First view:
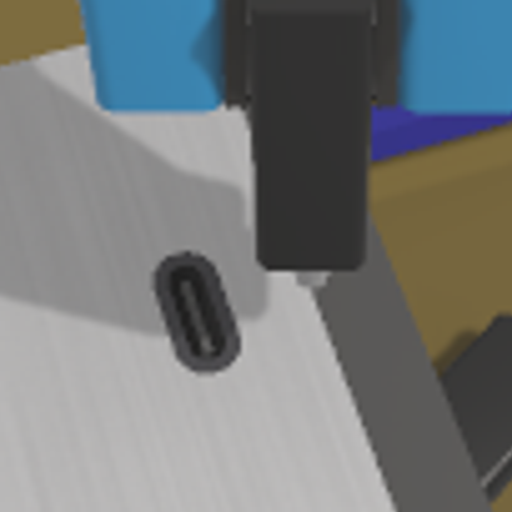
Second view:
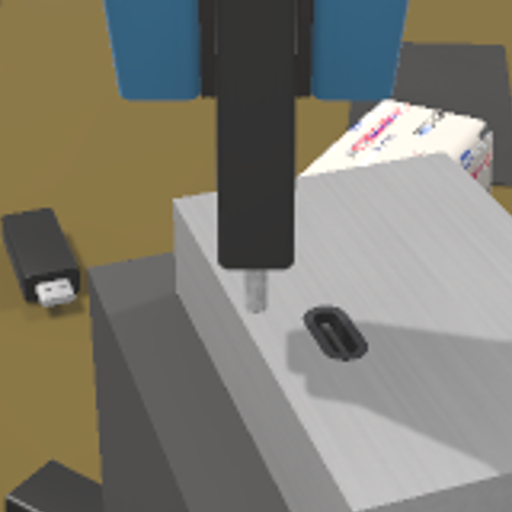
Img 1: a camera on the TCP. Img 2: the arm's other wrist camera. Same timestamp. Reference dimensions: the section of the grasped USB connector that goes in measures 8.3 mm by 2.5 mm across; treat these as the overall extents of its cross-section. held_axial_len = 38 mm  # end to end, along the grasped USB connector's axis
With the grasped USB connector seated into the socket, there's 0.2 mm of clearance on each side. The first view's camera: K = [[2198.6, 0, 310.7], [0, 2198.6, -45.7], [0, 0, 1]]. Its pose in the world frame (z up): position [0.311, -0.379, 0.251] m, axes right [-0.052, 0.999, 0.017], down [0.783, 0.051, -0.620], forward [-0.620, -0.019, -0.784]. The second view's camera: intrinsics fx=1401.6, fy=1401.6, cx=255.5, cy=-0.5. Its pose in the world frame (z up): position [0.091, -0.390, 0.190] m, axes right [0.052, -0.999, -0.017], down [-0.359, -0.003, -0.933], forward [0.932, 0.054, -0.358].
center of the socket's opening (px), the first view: (196, 311)
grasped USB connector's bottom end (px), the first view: (311, 244)
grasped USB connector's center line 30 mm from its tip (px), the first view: (311, 5)
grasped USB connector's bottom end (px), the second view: (256, 292)
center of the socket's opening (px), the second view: (335, 332)
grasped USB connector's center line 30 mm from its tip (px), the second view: (256, 44)
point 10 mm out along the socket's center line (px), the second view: (335, 256)
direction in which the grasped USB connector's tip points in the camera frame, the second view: [0.00, 0.93, 0.37]
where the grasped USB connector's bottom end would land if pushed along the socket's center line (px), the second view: (257, 345)
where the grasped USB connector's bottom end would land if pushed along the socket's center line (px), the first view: (309, 288)

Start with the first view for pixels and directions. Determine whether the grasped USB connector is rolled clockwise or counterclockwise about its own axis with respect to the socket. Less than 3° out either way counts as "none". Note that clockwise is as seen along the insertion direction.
clockwise

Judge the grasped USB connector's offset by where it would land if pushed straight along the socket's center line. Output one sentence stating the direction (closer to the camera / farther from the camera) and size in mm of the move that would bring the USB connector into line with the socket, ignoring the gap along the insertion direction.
Move it 2 mm closer to the camera.

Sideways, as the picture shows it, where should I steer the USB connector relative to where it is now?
Further left

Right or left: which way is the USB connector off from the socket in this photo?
It's off to the right.

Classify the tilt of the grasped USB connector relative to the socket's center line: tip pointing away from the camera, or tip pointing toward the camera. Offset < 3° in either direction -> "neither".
neither

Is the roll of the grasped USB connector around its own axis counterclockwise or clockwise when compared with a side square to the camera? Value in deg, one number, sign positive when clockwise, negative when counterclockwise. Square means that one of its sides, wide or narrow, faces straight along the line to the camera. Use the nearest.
0
